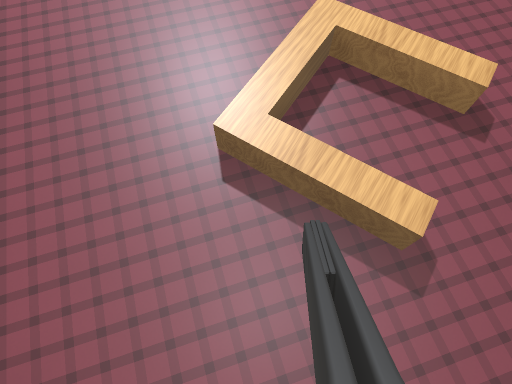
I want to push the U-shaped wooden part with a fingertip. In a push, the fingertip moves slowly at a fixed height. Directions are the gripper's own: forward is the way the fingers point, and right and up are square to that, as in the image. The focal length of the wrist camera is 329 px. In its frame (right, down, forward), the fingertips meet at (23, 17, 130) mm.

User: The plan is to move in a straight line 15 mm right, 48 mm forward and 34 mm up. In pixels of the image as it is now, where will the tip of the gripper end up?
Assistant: (334, 114)

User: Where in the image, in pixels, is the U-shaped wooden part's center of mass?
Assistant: (337, 97)

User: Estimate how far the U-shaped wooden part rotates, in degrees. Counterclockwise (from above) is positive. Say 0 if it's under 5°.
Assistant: 0
